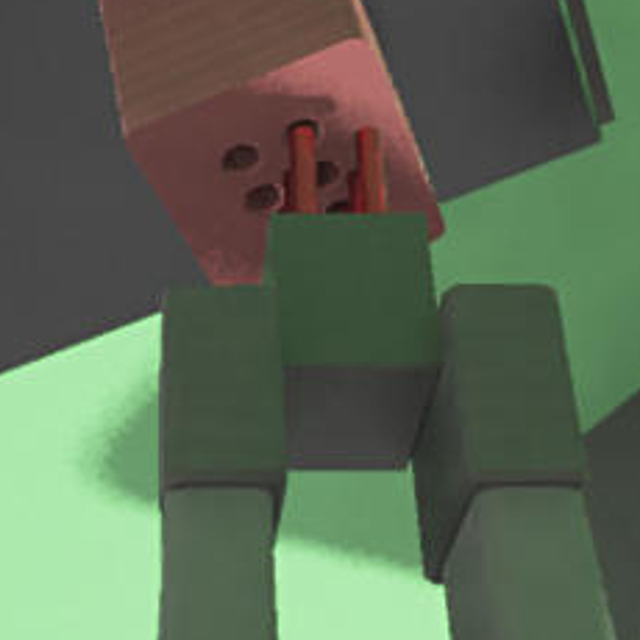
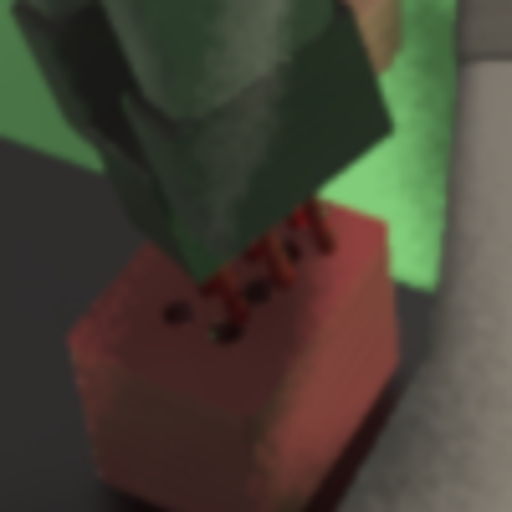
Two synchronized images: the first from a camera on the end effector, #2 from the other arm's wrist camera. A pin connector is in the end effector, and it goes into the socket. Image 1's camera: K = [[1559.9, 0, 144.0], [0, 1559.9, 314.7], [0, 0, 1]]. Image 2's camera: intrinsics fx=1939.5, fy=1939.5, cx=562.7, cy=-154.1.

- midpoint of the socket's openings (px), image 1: (293, 188)
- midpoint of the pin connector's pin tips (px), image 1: (327, 174)
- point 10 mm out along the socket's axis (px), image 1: (319, 278)
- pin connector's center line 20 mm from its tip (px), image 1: (345, 396)
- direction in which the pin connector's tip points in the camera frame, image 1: [-0.01, -0.85, 0.52]
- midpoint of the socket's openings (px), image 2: (233, 280)
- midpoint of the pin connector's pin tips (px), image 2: (269, 268)
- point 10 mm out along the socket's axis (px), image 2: (223, 204)
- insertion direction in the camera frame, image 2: [0.00, 0.81, 0.58]
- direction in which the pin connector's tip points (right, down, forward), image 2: [0.20, 0.79, 0.58]
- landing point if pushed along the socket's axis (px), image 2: (271, 279)
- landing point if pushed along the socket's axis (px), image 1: (323, 161)

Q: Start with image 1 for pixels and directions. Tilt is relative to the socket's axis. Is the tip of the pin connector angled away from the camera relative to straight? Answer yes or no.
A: no

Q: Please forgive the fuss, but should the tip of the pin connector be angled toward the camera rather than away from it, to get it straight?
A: No

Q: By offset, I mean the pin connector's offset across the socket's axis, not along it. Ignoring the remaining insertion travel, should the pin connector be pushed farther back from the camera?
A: Yes.

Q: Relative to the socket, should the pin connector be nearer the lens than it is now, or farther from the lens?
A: Farther

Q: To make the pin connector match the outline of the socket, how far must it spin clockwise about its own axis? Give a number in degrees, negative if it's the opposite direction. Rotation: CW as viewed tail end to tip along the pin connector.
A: -23

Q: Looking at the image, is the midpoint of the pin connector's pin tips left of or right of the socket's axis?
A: right

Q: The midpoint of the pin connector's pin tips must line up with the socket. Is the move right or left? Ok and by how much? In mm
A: left, 2.8 mm
